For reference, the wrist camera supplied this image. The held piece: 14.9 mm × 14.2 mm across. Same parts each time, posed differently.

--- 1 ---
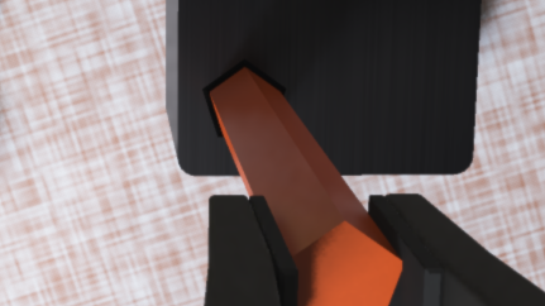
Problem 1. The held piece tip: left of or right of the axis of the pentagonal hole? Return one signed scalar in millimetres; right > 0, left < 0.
0.0

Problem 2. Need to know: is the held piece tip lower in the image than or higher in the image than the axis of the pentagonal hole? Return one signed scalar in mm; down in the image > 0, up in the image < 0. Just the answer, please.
0.0
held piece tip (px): [244, 103]

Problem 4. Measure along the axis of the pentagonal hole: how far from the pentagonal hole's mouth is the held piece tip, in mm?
Unclear when looking along the axis: probably 0 to 14 mm. A look from the side would settle it.

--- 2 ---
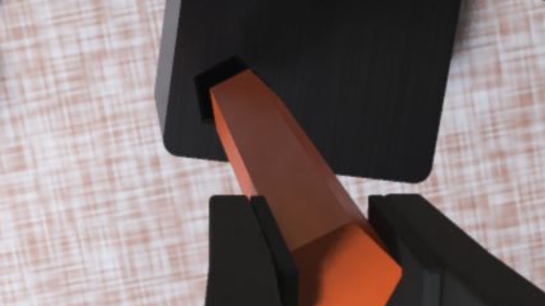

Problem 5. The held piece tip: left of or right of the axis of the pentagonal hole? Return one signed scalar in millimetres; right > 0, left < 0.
0.4

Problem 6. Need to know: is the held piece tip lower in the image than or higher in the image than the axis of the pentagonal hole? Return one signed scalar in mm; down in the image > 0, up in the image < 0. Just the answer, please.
-2.3
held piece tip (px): [243, 104]

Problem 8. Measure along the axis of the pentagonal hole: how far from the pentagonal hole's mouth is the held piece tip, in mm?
Unclear when looking along the axis: probably 9 to 35 mm. A look from the side would settle it.

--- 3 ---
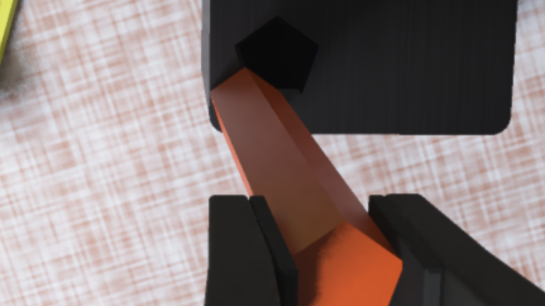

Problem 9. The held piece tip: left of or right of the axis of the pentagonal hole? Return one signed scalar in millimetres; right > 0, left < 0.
-6.6

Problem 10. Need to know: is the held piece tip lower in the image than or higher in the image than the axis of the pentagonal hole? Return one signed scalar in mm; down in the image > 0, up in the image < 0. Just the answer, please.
9.3
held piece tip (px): [244, 103]

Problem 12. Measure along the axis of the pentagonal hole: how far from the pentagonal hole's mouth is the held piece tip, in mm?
Unclear when looking along the axis: probably 0 to 15 mm. A look from the side would settle it.

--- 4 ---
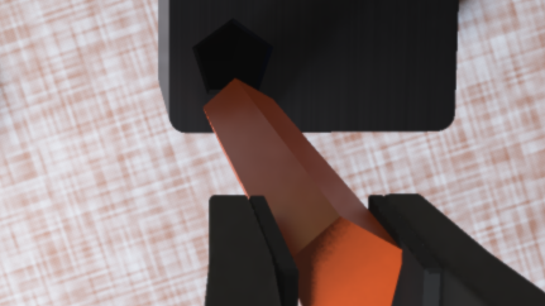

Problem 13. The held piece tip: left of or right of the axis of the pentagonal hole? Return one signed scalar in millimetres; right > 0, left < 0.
0.3

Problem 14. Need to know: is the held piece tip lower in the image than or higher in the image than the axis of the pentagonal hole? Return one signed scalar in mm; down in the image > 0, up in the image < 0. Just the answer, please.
10.2
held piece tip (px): [238, 114]

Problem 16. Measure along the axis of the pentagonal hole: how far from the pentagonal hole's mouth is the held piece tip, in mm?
Unclear when looking along the axis: probably 0 to 24 mm. A look from the side would settle it.

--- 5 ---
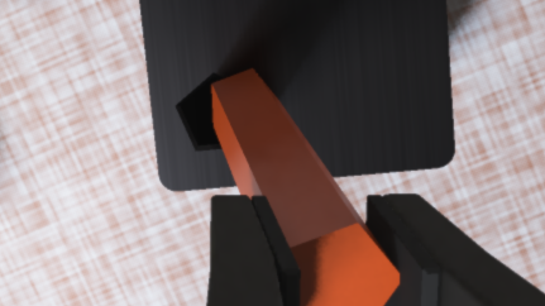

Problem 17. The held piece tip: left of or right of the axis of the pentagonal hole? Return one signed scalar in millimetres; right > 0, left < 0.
5.1

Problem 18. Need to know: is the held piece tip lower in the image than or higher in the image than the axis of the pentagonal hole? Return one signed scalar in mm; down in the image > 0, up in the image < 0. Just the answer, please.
-3.1
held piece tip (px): [242, 103]

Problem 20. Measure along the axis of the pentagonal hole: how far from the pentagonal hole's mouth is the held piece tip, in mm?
Unclear when looking along the axis: probably 0 to 15 mm. A look from the side would settle it.

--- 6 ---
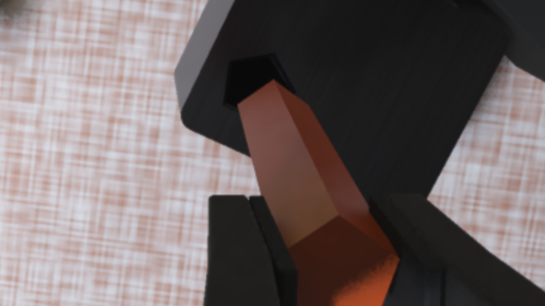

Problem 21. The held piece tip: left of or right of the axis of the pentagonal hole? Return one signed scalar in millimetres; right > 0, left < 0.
0.0

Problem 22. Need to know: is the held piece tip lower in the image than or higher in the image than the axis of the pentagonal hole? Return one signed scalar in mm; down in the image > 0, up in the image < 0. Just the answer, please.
-0.2
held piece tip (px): [272, 116]

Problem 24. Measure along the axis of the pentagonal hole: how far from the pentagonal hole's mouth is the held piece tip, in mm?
Unclear when looking along the axis: probably 18 to 45 mm. A look from the side would settle it.

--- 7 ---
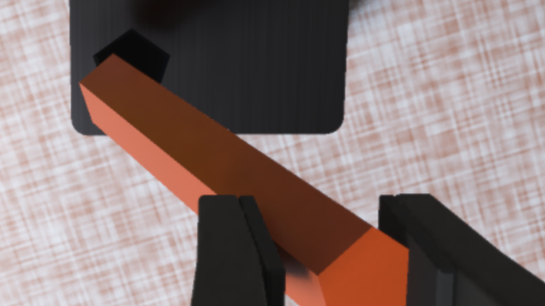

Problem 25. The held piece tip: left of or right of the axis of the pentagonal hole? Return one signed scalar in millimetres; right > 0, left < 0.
-4.3

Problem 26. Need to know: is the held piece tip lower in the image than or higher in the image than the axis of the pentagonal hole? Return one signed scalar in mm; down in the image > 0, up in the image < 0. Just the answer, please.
-1.5
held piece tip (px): [113, 90]

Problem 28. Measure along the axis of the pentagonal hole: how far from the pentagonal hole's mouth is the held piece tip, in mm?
Unclear when looking along the axis: probably 13 to 38 mm. A look from the side would settle it.

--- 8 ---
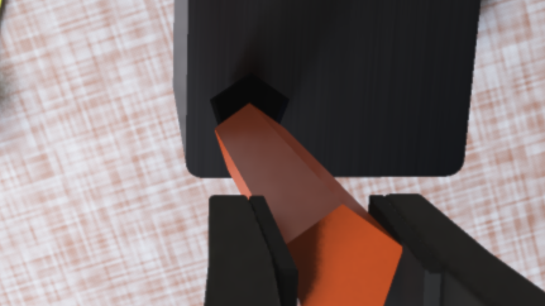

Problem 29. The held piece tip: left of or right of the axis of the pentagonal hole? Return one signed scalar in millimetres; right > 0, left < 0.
-1.9

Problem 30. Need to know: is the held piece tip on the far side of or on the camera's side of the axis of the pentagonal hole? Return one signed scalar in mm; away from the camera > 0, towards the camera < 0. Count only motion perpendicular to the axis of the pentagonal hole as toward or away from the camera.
0.6
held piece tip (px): [249, 139]
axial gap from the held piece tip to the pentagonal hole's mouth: 13.2 mm
